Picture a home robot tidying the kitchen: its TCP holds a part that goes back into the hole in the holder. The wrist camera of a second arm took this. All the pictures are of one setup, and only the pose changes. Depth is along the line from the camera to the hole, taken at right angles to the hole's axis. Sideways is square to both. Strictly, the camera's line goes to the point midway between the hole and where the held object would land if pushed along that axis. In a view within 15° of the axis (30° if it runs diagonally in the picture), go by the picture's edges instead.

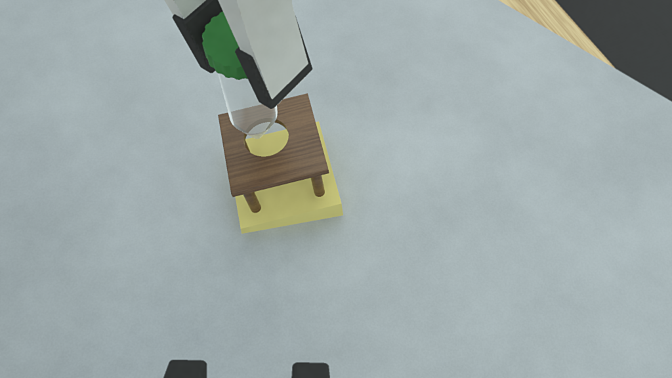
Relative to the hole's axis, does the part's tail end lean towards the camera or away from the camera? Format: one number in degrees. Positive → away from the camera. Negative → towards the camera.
-6.1

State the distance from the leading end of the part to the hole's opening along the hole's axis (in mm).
2.8 mm

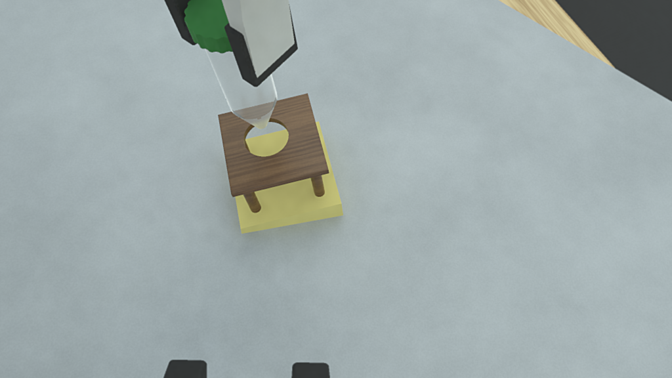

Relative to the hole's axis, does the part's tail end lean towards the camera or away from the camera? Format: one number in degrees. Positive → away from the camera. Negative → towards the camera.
0.0

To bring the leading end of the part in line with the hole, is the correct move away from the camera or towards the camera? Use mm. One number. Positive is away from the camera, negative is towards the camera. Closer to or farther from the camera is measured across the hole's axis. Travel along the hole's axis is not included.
0.0

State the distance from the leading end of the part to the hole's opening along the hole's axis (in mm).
9.7 mm

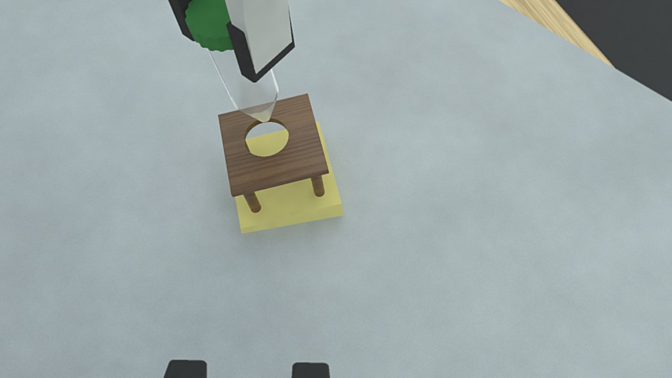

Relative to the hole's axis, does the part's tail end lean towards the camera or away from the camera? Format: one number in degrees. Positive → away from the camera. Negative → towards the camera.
-0.6

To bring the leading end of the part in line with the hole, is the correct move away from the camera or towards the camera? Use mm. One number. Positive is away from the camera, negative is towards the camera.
-6.4

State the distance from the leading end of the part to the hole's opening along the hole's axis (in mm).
4.7 mm

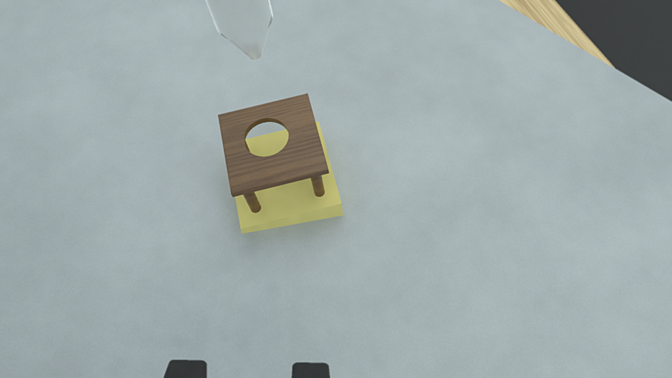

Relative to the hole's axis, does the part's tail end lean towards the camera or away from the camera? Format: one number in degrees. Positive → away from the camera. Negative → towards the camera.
-0.2

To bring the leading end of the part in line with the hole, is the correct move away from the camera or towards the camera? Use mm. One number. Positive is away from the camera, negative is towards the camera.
-2.0

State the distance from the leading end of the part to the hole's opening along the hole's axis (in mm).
47.4 mm

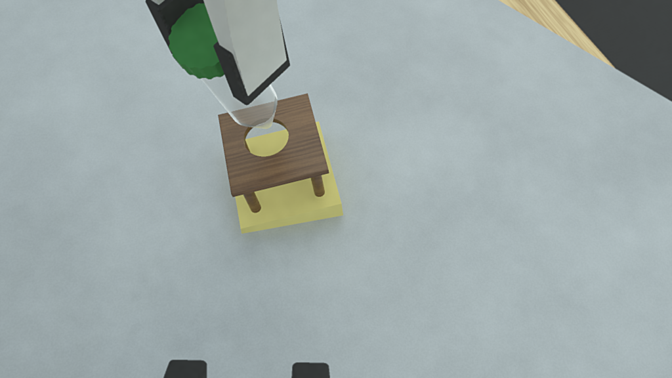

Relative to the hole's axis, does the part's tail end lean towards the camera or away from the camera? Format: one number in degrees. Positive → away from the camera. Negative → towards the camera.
-6.1

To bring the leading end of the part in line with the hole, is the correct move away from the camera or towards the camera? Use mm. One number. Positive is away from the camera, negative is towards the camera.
1.4

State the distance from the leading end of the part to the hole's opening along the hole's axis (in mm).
10.9 mm

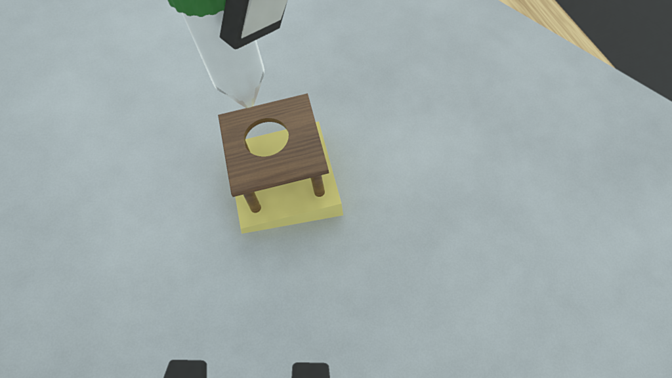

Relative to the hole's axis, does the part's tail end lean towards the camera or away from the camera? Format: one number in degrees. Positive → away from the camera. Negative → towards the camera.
0.0

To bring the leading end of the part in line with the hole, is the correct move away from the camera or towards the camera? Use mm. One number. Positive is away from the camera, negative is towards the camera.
1.4

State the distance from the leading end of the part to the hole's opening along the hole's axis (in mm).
26.9 mm

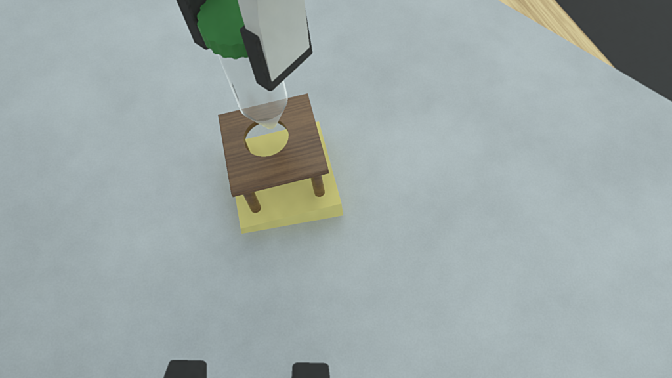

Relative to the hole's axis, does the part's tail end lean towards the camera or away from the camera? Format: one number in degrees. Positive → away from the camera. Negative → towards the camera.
-2.3

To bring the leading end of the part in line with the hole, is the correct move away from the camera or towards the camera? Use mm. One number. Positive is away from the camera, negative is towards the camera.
1.9

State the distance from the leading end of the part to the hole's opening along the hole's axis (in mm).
10.3 mm
